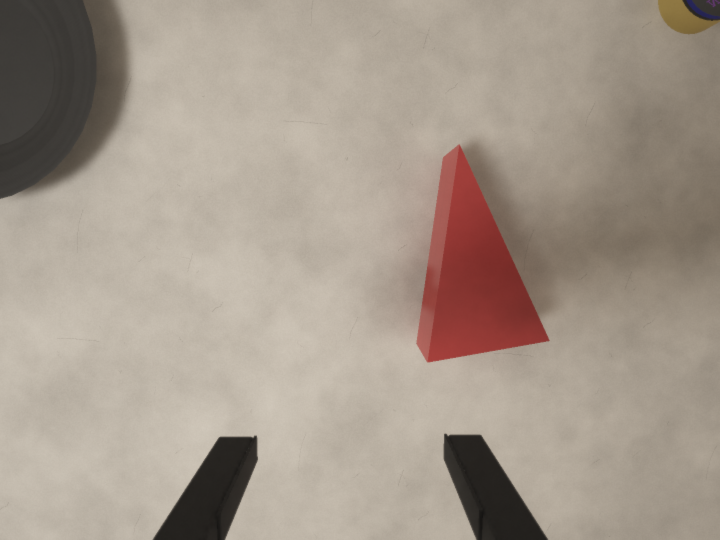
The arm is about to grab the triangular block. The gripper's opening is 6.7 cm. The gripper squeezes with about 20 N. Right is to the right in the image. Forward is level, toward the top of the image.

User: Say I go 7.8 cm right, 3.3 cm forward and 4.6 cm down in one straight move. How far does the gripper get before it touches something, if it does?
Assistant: All the way
